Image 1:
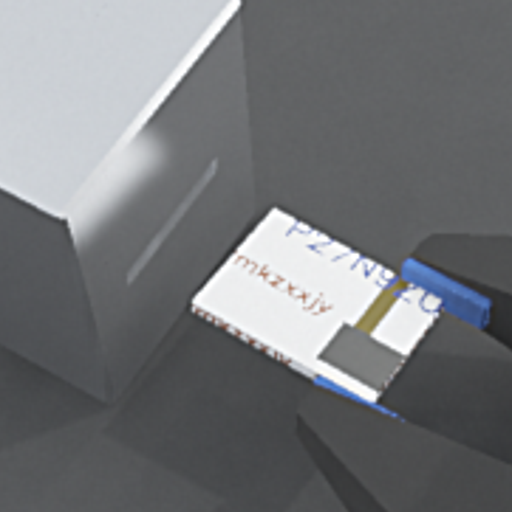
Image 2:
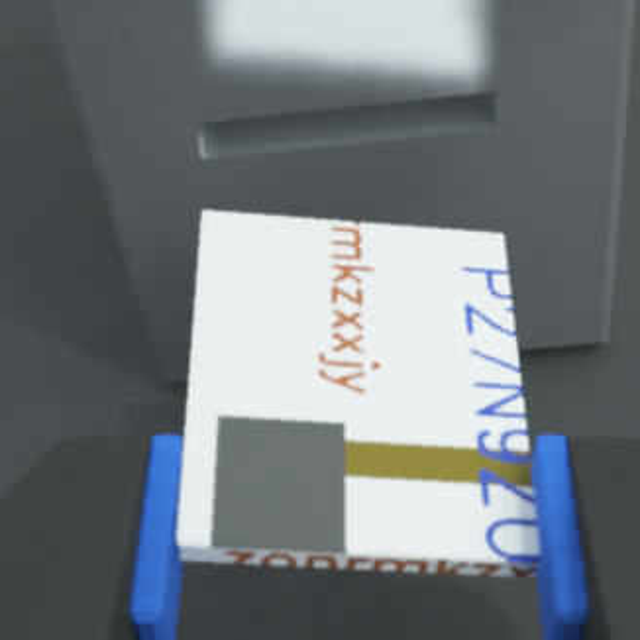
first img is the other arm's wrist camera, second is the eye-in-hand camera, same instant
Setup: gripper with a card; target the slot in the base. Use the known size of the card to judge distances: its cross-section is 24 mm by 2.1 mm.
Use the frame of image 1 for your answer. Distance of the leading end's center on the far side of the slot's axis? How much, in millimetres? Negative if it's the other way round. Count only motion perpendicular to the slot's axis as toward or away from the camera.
1.8
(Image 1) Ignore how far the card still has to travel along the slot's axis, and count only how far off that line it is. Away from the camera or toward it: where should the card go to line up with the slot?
Toward it
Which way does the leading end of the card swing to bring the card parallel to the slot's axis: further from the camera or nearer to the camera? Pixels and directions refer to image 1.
further
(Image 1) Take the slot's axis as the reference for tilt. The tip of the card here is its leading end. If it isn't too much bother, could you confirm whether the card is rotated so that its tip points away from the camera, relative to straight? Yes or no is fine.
No
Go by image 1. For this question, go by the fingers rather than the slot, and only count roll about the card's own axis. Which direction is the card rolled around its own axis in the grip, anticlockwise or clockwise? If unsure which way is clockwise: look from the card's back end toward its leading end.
clockwise
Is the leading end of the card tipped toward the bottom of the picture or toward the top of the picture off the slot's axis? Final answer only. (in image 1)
up
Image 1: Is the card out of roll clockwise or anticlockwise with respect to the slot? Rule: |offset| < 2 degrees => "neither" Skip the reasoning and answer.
clockwise
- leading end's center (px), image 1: (233, 257)
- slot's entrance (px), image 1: (172, 221)
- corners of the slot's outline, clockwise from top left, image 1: (215, 158), (217, 170), (128, 285), (126, 274)
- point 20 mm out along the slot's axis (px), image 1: (279, 276)
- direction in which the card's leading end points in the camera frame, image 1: [-0.85, -0.47, 0.23]
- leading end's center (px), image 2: (353, 231)
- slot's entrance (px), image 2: (347, 125)
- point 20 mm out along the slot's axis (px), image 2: (351, 285)
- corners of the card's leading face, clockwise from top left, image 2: (202, 208), (502, 232), (497, 252), (202, 229)
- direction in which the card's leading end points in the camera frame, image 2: [-0.02, -0.83, 0.56]
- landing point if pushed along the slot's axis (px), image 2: (350, 145)
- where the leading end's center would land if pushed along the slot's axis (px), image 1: (174, 227)
